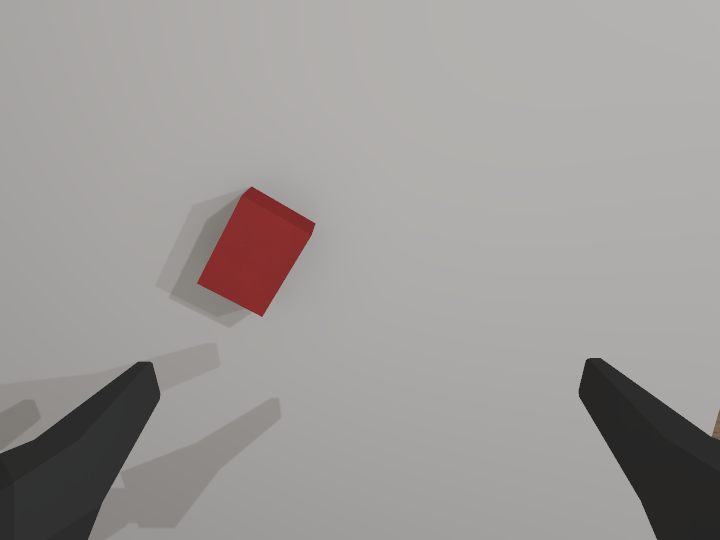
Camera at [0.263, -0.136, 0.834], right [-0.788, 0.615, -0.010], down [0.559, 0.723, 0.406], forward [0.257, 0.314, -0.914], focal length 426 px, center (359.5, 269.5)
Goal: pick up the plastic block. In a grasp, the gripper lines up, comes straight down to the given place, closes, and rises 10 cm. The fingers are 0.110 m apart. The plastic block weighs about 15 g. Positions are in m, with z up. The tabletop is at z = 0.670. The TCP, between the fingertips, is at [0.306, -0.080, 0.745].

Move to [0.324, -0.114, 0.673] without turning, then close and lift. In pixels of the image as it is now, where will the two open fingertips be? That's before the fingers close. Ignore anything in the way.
[141, 233] and [416, 230]

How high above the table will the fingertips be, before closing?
0.003 m

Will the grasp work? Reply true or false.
true
